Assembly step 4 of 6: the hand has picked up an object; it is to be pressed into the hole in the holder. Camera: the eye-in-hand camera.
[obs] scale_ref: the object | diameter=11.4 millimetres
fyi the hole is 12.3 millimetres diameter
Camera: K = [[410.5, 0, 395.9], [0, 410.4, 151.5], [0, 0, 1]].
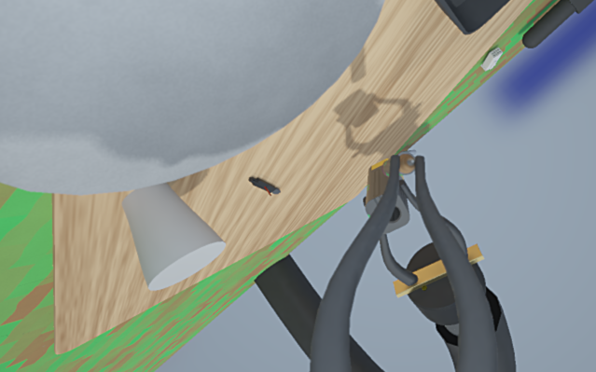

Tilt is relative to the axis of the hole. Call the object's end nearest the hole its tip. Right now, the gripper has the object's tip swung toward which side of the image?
Left
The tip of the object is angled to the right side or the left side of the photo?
It is angled to the left side.
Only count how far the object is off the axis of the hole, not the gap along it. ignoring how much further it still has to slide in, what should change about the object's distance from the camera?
make it farther
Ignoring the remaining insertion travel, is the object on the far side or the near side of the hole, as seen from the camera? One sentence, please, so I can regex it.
It is on the near side.
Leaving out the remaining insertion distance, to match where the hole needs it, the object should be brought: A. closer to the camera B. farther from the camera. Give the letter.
B
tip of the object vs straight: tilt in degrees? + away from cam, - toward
+21.0°
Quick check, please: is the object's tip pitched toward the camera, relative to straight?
No
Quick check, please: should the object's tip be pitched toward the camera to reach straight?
Yes
